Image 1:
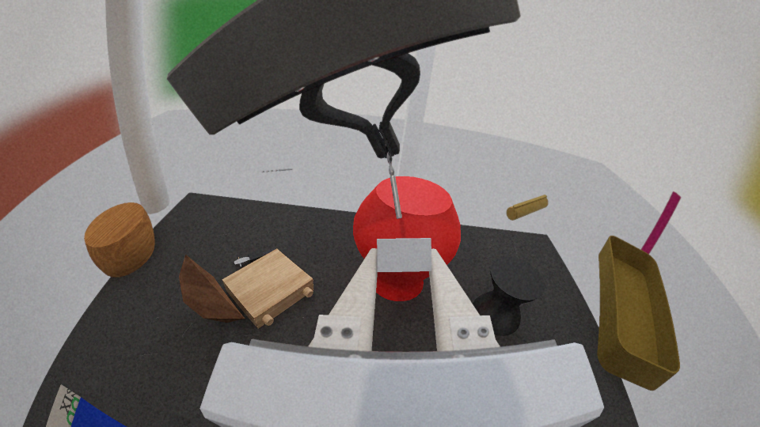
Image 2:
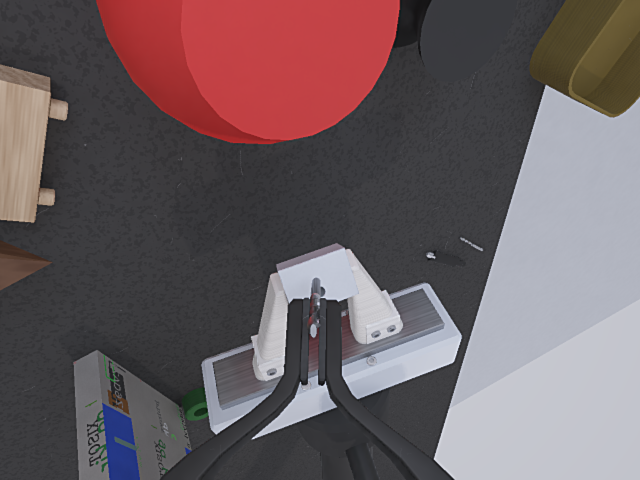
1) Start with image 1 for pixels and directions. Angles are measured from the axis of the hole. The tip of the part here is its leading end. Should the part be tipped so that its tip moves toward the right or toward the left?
Its tip should move toward the left.
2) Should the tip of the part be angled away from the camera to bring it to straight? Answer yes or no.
yes
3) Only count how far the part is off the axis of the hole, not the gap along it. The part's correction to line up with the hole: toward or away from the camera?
Toward
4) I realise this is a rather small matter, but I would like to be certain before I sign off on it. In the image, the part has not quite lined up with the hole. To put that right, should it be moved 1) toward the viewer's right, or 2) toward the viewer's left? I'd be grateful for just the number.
1
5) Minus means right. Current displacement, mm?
1 mm
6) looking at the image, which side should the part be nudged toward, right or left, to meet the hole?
right
